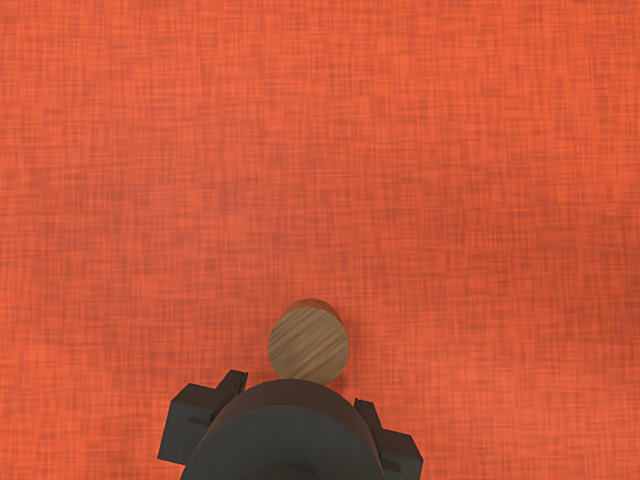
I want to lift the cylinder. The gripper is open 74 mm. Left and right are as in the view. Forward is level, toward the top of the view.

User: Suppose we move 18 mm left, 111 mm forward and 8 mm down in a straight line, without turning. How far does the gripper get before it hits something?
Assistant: About 37 mm
